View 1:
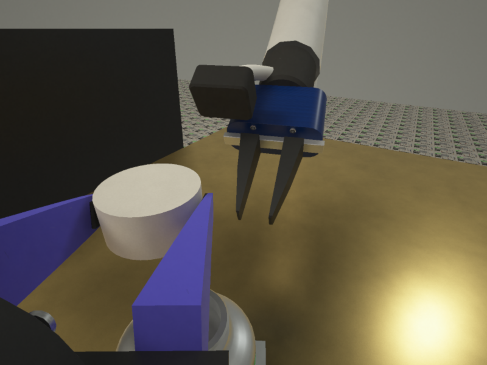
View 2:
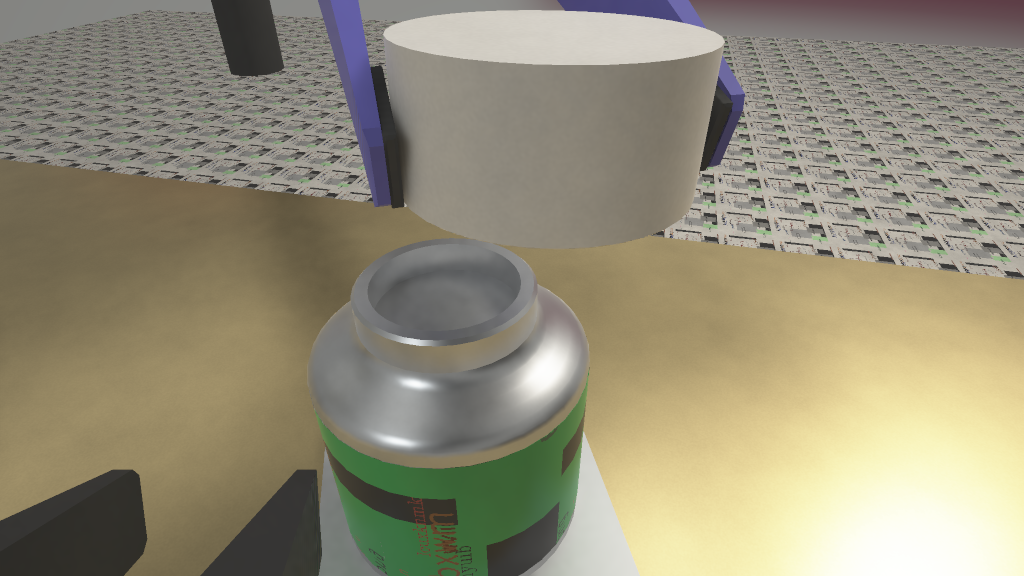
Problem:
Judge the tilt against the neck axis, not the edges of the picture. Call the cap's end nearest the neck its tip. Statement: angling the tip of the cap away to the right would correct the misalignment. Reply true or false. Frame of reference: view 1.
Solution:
false

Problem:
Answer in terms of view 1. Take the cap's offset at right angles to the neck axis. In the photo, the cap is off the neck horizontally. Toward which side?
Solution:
The left side

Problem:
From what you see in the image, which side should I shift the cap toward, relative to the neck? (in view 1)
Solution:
The right

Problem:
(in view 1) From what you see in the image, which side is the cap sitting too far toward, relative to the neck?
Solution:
The left

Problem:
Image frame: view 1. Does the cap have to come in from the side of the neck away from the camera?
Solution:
Yes

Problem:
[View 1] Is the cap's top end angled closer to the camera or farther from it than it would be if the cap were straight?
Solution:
It's angled closer to the camera.

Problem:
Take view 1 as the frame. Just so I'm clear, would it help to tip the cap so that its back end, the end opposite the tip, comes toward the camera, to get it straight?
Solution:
No

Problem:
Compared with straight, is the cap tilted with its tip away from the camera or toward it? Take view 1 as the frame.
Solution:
It's tilted with its tip away from the camera.
